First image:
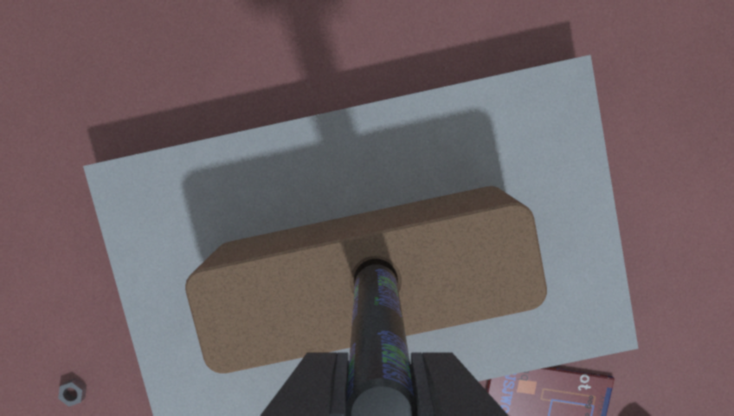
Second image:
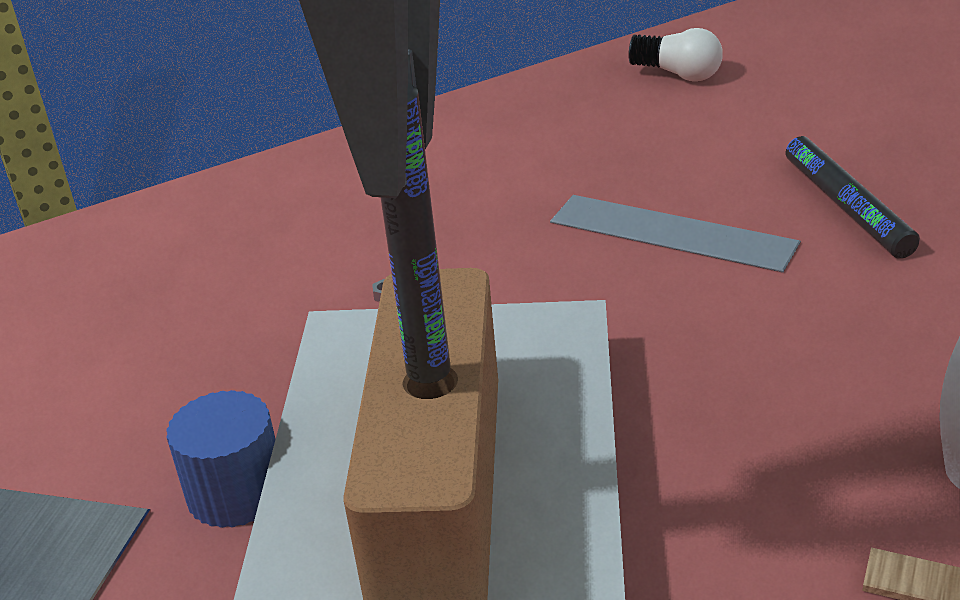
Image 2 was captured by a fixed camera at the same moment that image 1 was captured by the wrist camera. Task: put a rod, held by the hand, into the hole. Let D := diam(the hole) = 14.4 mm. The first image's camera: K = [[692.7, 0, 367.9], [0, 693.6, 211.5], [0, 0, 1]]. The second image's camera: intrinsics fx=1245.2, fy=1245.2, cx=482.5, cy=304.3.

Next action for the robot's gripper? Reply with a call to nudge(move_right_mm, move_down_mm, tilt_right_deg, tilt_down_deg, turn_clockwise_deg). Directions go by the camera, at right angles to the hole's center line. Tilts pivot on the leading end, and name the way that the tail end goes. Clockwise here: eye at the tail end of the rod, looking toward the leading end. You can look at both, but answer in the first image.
nudge(0.0, -0.1, 0, 0, 0)
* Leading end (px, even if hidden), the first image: (376, 284)
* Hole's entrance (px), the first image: (375, 281)
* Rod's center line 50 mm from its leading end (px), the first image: (378, 337)
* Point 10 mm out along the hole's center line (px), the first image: (376, 289)
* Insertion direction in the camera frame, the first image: [0.00, -0.16, 0.99]
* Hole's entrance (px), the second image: (430, 381)
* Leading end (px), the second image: (428, 371)
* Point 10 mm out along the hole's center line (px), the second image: (426, 355)
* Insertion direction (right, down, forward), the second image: [0.08, 0.81, 0.58]
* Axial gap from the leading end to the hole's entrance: 3.7 mm
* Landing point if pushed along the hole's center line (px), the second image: (429, 381)
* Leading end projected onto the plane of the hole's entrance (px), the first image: (375, 281)
